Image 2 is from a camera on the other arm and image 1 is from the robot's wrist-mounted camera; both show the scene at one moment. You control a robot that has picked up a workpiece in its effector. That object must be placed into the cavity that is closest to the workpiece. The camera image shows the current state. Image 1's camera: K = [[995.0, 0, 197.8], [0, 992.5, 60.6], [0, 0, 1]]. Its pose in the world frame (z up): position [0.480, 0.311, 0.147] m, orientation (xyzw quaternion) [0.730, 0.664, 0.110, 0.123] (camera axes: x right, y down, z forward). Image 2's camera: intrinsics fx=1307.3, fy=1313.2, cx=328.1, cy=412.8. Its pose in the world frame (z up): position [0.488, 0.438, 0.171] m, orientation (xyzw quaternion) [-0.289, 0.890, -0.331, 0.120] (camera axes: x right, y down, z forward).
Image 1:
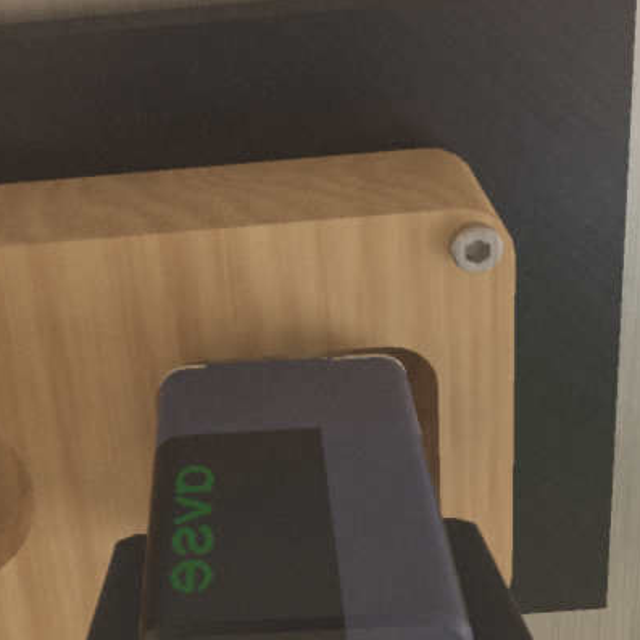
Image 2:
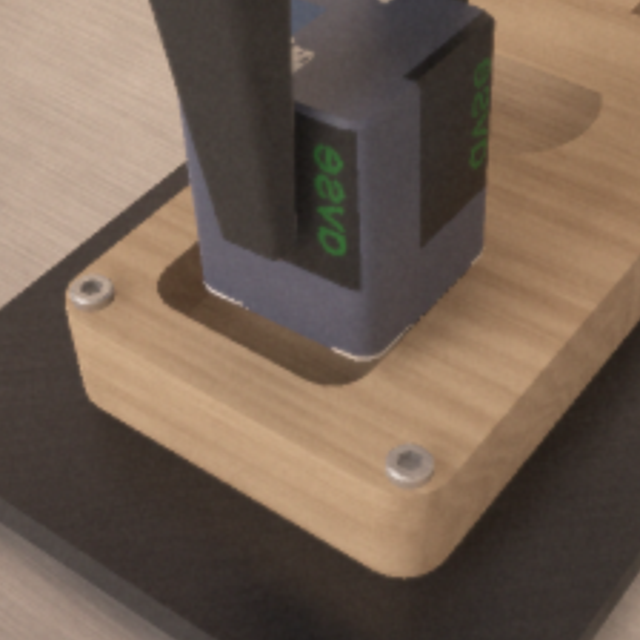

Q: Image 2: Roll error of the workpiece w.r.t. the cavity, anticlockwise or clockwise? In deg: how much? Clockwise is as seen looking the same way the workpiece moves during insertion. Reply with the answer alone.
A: 0°
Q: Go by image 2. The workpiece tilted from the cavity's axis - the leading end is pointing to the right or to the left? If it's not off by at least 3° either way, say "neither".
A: neither
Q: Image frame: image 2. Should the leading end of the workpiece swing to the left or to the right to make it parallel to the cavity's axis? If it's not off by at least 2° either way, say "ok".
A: ok
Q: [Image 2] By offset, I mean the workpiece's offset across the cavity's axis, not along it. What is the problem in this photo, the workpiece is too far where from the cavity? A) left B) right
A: B
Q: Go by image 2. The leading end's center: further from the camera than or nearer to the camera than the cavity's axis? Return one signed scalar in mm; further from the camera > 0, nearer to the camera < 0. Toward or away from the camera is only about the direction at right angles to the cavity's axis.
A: -1
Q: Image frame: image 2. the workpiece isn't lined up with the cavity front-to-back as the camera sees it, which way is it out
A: forward, toward the camera
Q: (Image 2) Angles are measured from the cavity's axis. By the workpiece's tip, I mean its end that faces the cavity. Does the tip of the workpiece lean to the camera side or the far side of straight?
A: It leans to the camera side, by 3°.
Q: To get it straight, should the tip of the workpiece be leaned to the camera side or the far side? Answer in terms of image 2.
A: Lean it 3° to the far side.
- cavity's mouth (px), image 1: x=302, y=469
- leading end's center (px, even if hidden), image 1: x=287, y=452
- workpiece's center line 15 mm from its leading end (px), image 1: x=294, y=537
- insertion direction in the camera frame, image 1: [0.00, -0.33, 0.95]
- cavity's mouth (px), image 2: x=315, y=269
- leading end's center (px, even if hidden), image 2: x=344, y=267
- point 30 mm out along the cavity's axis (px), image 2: x=309, y=113
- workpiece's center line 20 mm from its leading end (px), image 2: x=340, y=163
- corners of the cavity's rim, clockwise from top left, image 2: x=138, y=290, x=292, y=160, x=488, y=248, x=343, y=400
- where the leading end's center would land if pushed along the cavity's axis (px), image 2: x=345, y=273
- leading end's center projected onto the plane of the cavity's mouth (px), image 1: x=287, y=446
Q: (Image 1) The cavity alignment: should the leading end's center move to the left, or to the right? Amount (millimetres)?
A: 2 mm right
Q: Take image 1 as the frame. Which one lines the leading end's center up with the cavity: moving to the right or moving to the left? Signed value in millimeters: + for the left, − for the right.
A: -2
